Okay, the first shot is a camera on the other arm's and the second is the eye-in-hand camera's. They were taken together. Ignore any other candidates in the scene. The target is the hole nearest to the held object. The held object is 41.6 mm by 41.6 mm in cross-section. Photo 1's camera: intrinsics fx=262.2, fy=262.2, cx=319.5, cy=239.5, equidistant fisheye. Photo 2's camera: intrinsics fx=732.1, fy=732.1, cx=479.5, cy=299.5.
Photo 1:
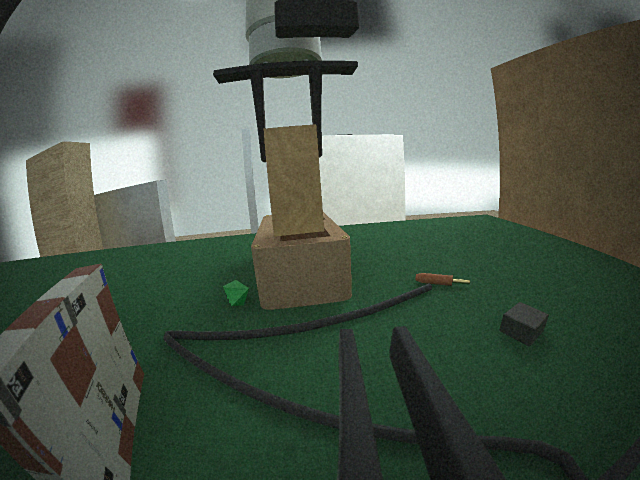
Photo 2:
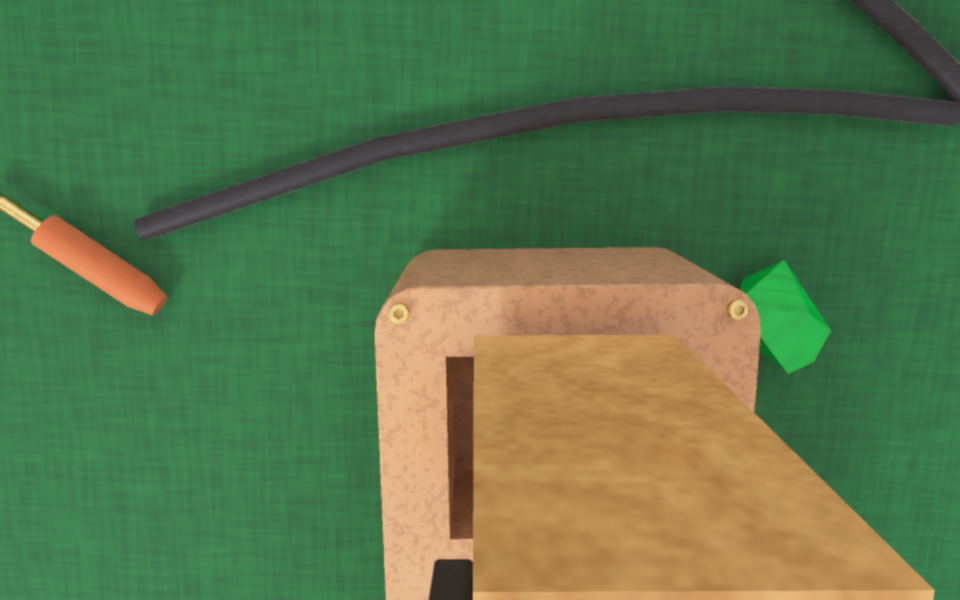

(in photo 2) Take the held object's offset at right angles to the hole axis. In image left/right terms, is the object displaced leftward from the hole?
No
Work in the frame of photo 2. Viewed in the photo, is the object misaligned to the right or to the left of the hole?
Right
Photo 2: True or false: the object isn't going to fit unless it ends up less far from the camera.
False
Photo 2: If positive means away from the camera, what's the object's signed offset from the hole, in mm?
-5.7 mm
